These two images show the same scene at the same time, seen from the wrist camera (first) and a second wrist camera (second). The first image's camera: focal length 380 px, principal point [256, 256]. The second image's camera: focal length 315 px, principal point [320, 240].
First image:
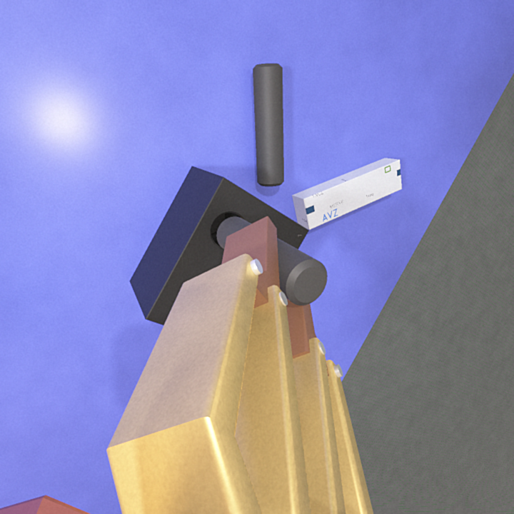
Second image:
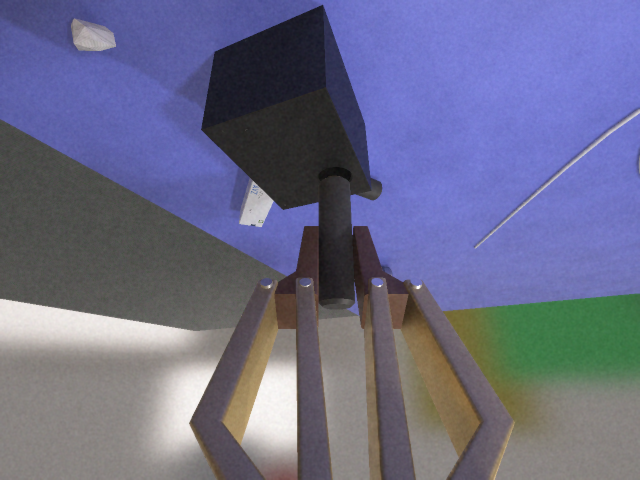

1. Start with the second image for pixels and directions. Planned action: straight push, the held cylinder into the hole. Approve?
Yes. It's lined up and straight, so slide it straight in.

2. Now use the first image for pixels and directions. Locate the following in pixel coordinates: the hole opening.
[228, 230]

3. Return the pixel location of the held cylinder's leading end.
[231, 232]

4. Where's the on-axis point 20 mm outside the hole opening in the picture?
[244, 241]

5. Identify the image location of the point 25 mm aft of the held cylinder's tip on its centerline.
[253, 247]

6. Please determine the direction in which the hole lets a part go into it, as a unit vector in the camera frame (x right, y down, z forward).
[-0.43, -0.31, 0.85]

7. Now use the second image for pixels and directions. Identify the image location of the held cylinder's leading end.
[334, 182]

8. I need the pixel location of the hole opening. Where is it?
[334, 178]

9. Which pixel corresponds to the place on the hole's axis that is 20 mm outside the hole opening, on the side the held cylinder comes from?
[336, 208]

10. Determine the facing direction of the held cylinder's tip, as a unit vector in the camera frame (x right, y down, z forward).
[0.00, -0.92, 0.40]

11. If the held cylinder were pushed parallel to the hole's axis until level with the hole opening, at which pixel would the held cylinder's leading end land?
[334, 178]

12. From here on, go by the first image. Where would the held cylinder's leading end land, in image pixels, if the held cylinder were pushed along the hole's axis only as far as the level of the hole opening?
[229, 231]
